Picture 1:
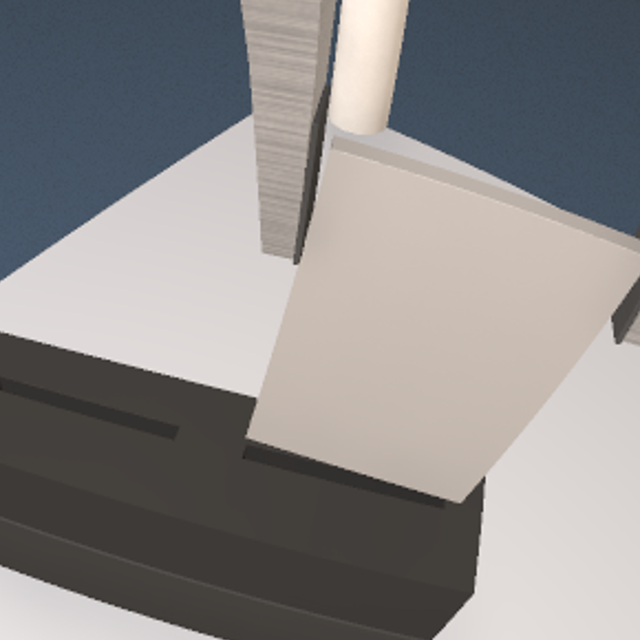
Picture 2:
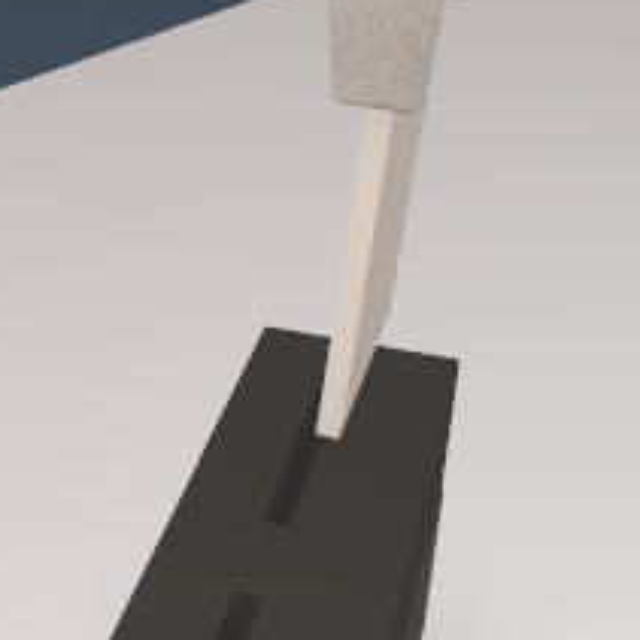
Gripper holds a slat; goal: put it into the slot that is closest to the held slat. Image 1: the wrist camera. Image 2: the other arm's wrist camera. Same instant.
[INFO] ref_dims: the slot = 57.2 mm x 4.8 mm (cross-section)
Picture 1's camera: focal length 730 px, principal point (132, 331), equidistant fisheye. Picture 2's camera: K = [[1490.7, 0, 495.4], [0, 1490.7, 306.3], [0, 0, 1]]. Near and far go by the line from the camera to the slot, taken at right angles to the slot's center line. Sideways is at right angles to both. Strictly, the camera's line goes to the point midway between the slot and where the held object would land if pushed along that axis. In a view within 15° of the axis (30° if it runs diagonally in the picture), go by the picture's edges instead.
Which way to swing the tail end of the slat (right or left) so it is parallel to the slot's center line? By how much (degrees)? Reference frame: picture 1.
Left, 6°
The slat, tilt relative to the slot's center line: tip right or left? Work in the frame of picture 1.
Left
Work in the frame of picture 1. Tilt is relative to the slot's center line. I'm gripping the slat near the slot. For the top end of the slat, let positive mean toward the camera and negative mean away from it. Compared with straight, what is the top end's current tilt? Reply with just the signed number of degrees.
2
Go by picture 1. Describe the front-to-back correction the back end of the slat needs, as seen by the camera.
Leaning away from the camera
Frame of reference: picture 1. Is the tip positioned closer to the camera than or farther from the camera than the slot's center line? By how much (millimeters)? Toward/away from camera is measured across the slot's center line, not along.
Closer, 7.7 mm
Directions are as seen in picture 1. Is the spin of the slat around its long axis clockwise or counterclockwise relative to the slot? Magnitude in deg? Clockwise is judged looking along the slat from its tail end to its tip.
0°
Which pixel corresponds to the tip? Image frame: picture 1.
(356, 465)
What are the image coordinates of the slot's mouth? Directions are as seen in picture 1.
(345, 476)
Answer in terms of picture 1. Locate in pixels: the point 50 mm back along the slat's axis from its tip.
(428, 337)
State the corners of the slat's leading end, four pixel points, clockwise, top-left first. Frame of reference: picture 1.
(250, 424), (461, 489), (460, 503), (245, 437)
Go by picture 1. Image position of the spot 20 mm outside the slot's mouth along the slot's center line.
(361, 434)
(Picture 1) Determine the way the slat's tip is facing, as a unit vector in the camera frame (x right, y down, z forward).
[-0.04, 0.63, 0.78]
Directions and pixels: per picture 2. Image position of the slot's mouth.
(309, 438)
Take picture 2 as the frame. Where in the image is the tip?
(355, 368)
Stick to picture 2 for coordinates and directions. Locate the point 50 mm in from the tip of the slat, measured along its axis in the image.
(396, 128)
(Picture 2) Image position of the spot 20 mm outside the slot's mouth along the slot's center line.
(316, 354)
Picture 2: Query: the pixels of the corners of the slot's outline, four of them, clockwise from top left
(327, 363), (349, 367), (288, 526), (262, 521)
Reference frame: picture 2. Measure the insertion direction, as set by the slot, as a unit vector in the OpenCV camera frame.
[-0.13, 0.86, 0.49]
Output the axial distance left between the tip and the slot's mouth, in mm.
17.8 mm
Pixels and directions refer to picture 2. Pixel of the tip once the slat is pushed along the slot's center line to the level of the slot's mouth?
(348, 443)
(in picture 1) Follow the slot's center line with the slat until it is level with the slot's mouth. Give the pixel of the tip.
(342, 501)
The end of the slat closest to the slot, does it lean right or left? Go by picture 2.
It leans left.
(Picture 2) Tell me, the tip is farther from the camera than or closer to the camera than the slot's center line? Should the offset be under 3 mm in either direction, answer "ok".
ok
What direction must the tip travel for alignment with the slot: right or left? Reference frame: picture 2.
Left
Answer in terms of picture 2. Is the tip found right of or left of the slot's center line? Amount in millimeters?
Right, 7.8 mm
